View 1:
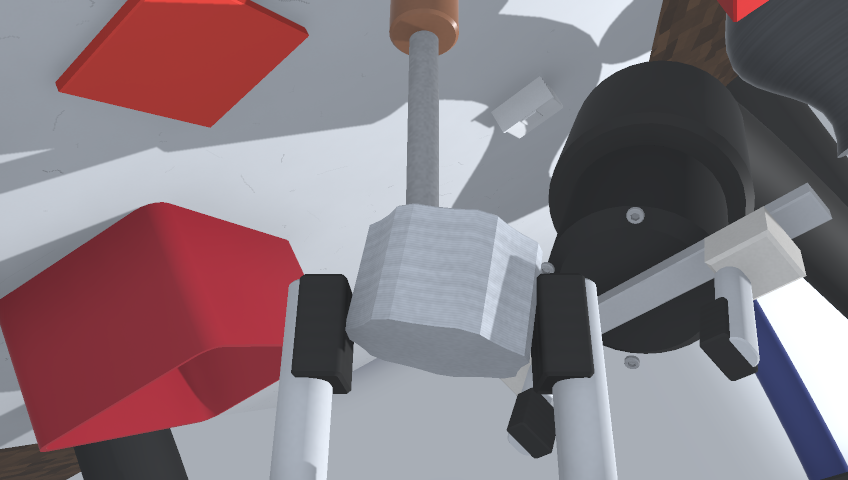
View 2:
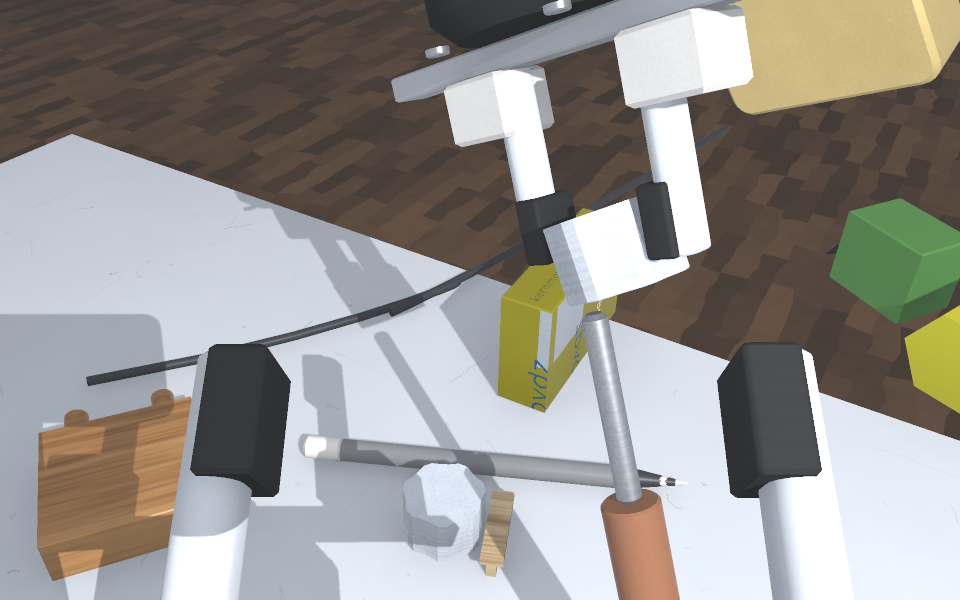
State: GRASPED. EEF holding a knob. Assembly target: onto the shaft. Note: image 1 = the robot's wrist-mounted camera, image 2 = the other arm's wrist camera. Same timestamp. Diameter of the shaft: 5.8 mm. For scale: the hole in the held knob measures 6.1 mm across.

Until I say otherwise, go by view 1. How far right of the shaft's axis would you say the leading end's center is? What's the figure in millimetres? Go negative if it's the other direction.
5.3
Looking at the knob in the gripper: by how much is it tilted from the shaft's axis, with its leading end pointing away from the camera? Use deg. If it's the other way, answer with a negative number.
-0.2
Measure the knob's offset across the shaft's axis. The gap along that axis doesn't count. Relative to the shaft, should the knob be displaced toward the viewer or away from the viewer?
Away from the viewer
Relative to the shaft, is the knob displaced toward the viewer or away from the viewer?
Toward the viewer
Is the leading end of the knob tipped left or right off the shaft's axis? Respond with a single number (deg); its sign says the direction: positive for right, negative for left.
10.2
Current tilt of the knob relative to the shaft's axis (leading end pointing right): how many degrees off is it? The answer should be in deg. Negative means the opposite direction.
10.2
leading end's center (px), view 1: [455, 244]
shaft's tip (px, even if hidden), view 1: [422, 239]
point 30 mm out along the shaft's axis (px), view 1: [420, 420]
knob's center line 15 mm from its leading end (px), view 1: [438, 336]
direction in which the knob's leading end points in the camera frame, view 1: [0.18, -0.89, 0.41]
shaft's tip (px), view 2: [593, 313]
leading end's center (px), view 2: [628, 286]
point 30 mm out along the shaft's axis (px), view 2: [567, 176]
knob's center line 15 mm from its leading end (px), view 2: [606, 219]
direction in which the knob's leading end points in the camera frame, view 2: [0.32, 0.95, 0.04]
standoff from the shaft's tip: 4.2 mm
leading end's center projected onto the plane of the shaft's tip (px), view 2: [632, 304]
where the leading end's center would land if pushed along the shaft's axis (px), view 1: [454, 221]
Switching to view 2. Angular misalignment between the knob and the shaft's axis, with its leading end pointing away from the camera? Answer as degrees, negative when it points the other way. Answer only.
-6.7
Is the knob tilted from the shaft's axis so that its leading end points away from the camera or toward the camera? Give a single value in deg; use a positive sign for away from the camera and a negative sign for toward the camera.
-6.7
